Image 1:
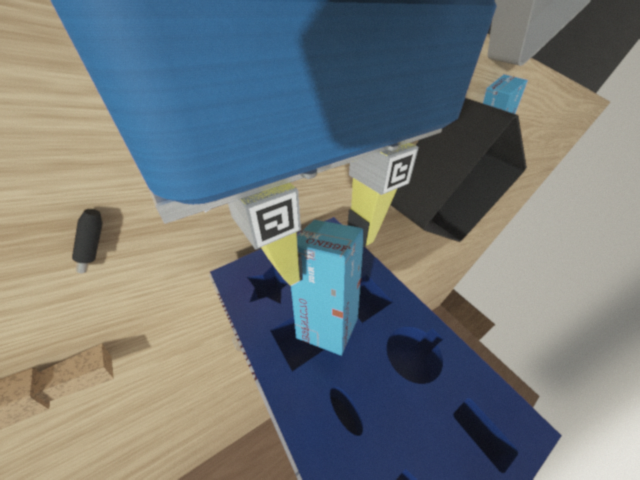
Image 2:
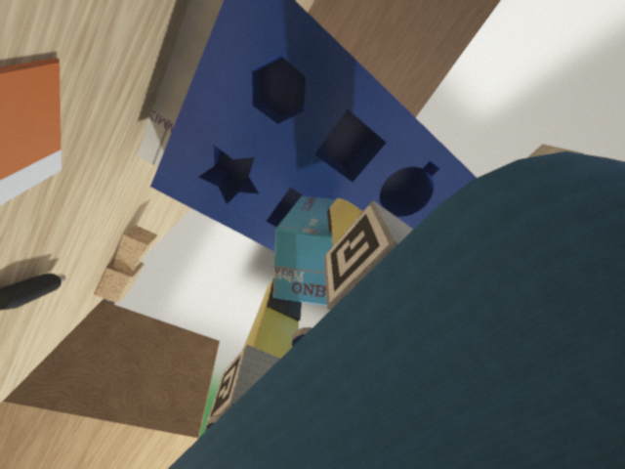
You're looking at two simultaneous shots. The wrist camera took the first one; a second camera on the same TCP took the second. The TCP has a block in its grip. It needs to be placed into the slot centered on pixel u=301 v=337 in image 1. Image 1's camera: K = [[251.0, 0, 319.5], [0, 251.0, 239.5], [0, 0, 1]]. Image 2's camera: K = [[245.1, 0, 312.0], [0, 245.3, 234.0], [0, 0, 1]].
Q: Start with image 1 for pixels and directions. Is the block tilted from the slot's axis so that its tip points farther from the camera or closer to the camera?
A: closer
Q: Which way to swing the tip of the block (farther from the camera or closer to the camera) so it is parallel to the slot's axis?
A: farther
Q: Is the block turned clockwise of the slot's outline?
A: No.
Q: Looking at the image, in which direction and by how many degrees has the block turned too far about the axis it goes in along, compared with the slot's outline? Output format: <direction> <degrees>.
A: counterclockwise 32
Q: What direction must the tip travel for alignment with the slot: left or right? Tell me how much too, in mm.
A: 16.7 mm left
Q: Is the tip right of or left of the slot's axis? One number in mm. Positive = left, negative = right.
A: -16.7
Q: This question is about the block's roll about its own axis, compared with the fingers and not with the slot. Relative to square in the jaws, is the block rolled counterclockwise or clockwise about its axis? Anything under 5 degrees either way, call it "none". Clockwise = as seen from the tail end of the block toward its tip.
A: counterclockwise
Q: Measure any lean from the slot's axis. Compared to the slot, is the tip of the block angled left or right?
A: Right.
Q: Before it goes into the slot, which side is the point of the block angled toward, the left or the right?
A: It's angled toward the right.
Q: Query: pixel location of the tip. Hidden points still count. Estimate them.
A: [328, 328]
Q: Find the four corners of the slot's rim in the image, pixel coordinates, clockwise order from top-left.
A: [269, 330], [308, 307], [333, 343], [292, 371]
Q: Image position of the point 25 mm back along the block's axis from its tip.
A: [327, 297]
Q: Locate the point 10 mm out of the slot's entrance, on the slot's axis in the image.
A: [300, 330]
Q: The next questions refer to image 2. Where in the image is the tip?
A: [323, 221]
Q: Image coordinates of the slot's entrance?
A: [296, 216]
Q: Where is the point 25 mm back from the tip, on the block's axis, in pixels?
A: [320, 234]
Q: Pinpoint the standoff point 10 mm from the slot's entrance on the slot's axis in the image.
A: [296, 224]
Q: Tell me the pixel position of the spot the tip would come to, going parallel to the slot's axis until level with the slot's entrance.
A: [321, 209]
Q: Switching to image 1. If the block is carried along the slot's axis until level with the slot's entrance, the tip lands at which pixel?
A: [327, 338]
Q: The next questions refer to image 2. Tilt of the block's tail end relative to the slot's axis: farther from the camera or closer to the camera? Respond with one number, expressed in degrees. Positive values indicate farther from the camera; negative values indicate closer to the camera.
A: -15
